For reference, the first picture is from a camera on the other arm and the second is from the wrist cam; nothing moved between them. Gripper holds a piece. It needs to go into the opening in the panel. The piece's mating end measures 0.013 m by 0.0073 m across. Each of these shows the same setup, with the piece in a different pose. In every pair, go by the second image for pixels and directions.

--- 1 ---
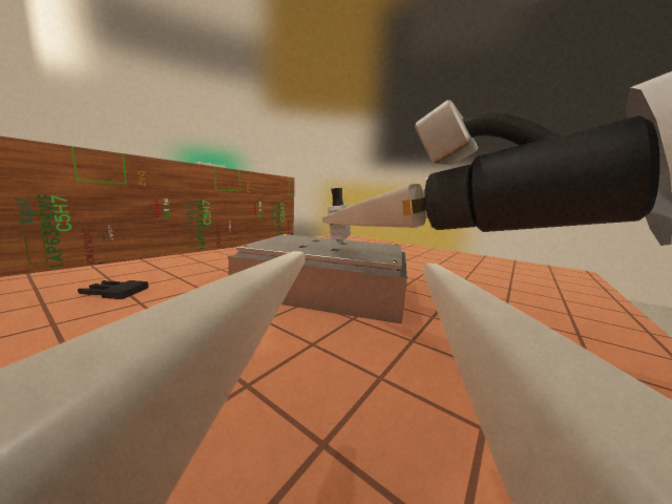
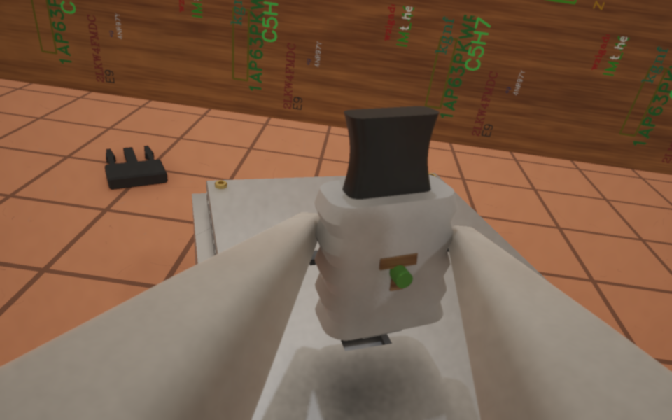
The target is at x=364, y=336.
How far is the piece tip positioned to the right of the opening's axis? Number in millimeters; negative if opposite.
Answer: 3.0
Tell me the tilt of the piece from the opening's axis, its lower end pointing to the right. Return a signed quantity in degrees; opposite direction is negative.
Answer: 7
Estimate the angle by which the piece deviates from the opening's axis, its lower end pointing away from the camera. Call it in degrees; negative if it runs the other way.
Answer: -5
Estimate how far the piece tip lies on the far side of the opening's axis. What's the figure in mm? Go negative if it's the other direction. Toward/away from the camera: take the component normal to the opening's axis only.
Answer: -5.0
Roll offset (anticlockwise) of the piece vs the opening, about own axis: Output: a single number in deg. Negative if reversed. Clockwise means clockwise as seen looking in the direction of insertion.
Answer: 0
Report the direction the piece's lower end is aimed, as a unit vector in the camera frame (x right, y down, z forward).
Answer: [-0.01, 0.91, 0.42]

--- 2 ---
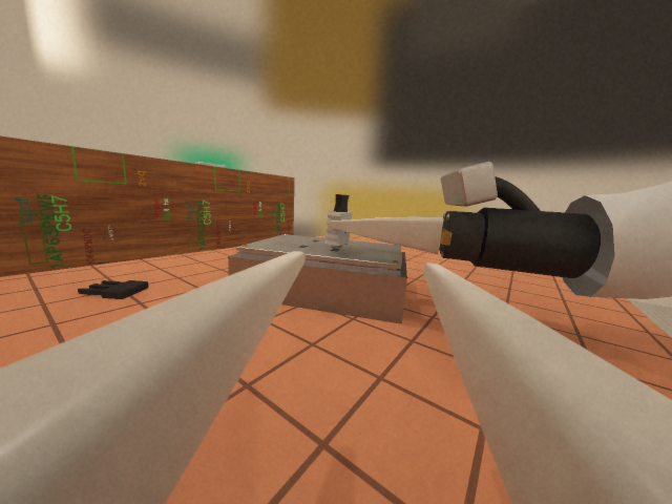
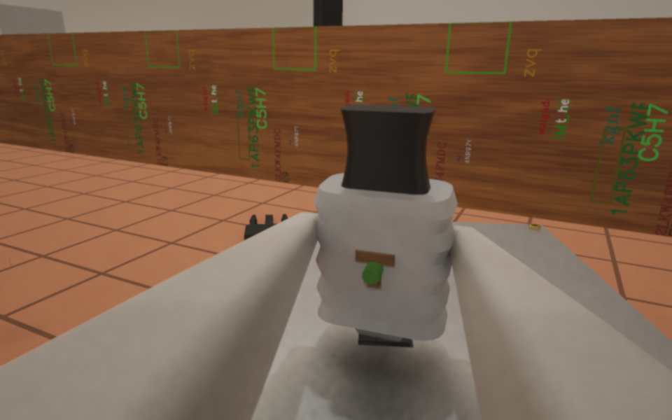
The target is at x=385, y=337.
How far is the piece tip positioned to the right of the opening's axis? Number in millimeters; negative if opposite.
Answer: -1.0
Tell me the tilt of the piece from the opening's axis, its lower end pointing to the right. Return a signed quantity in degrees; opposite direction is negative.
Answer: 1
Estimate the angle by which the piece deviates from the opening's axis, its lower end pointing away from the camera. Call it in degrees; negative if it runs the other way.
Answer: 4
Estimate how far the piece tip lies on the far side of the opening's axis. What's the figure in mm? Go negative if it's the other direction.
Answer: -1.4
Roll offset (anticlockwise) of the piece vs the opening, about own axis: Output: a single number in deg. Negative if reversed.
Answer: -15
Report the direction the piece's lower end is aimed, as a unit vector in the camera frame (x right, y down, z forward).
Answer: [0.01, 0.93, 0.36]

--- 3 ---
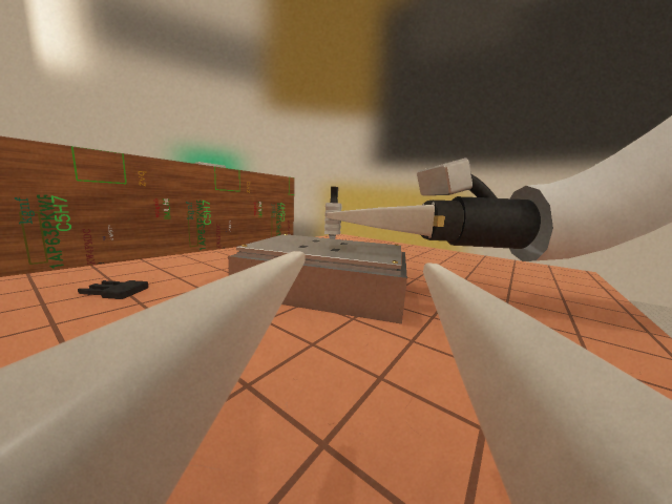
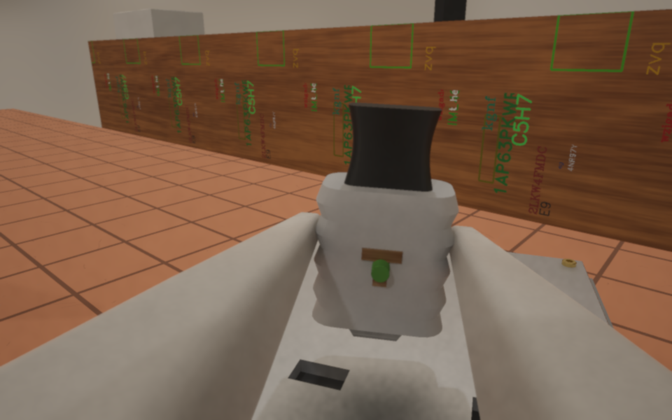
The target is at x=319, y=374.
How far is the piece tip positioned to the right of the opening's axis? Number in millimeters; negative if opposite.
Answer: 13.6
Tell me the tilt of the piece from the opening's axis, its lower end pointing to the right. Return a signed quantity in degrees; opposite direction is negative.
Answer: -3
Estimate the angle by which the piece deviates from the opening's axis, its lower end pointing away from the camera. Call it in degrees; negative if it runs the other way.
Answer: 0
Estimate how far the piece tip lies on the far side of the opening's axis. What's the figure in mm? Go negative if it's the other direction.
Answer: 3.2
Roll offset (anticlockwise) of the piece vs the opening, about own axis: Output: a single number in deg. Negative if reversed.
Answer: 11
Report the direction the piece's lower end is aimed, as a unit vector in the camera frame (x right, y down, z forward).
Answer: [-0.05, 0.95, 0.31]

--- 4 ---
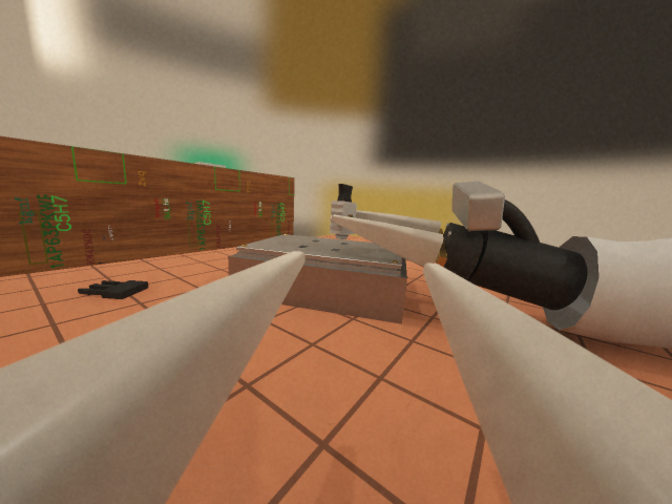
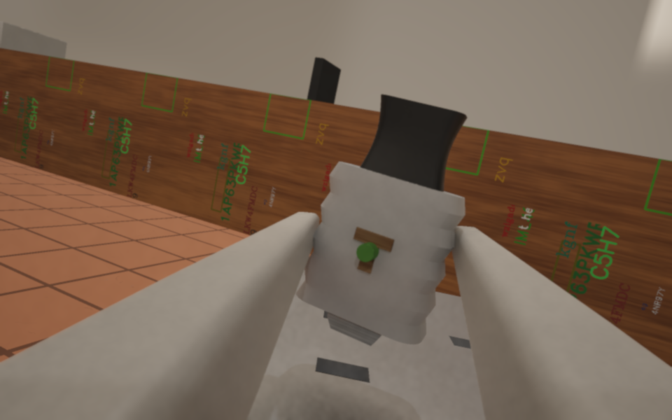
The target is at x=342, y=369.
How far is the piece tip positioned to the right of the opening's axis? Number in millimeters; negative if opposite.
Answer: 0.8
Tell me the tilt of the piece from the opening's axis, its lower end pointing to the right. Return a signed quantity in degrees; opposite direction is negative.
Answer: -4
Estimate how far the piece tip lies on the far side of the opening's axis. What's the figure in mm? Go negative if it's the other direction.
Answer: -5.8
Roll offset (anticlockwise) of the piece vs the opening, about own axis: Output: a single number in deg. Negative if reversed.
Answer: -20
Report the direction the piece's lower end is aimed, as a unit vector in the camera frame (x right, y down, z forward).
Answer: [-0.27, 0.95, 0.13]
